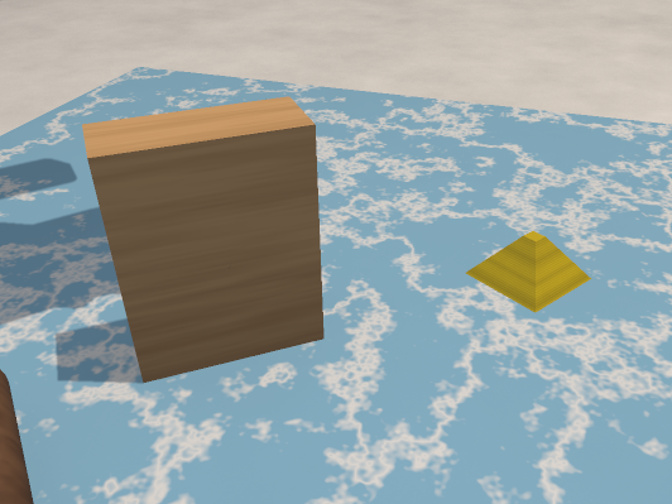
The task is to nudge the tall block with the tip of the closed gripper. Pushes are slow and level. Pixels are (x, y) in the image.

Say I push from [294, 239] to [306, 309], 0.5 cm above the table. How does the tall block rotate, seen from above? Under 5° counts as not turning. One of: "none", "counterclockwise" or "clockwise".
clockwise
